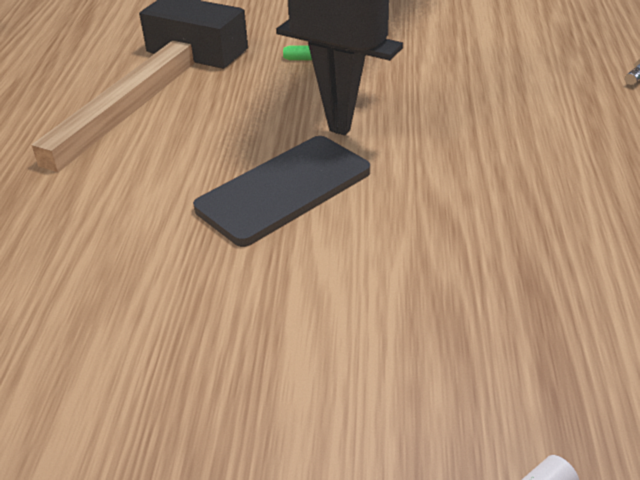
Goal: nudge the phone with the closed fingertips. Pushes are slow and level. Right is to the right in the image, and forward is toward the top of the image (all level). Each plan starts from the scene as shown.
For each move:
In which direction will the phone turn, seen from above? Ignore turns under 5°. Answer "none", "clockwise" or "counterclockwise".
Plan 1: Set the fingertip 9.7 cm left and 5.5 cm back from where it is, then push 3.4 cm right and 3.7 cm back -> counterclockwise
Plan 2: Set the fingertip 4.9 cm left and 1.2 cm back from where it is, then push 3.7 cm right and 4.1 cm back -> clockwise
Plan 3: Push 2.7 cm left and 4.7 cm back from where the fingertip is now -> none
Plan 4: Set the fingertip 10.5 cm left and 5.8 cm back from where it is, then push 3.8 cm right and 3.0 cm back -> counterclockwise
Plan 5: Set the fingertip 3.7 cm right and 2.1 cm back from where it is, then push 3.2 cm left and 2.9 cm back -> none
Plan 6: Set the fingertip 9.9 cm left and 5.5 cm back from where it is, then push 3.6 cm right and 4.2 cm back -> counterclockwise
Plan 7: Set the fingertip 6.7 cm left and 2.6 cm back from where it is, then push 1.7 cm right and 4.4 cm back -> none
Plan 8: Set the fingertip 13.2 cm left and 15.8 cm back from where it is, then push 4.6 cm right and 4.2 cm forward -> none
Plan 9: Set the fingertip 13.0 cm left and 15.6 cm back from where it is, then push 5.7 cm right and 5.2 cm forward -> none
